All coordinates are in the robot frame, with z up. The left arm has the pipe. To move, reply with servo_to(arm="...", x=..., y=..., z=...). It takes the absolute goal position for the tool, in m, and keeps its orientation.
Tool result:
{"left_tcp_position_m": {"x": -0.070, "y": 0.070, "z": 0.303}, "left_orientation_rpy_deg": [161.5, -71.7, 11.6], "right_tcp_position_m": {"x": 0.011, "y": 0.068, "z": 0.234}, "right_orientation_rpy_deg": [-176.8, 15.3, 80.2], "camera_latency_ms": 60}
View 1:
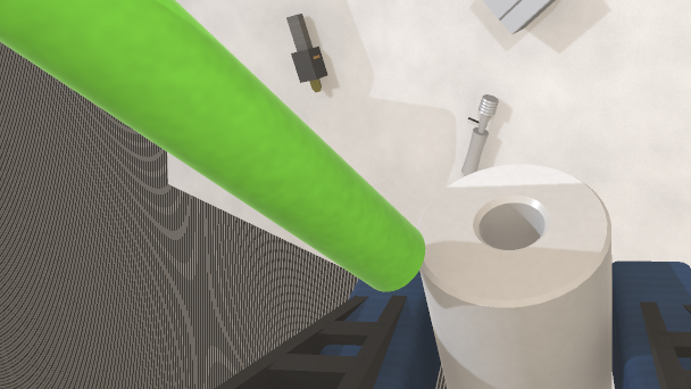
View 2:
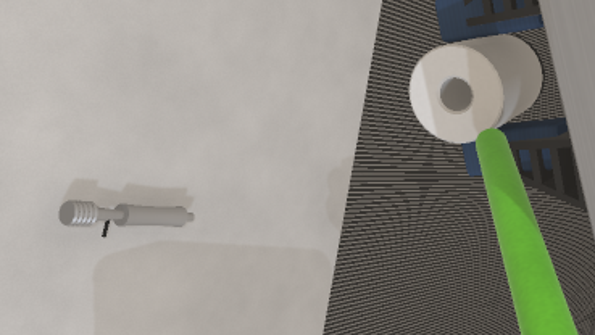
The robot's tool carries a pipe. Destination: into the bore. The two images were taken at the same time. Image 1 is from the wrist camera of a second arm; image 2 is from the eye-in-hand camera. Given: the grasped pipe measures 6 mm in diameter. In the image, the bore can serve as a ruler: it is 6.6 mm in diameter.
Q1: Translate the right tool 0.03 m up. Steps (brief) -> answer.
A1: Now at {"x": 0.011, "y": 0.068, "z": 0.234}
Move by {"x": 0.000, "y": 0.000, "z": 0.030}
x: 0.011 + 0.000 = 0.011
y: 0.068 + 0.000 = 0.068
z: 0.234 + 0.030 = 0.264
=> servo_to(arm="right", x=0.011, y=0.068, z=0.264)
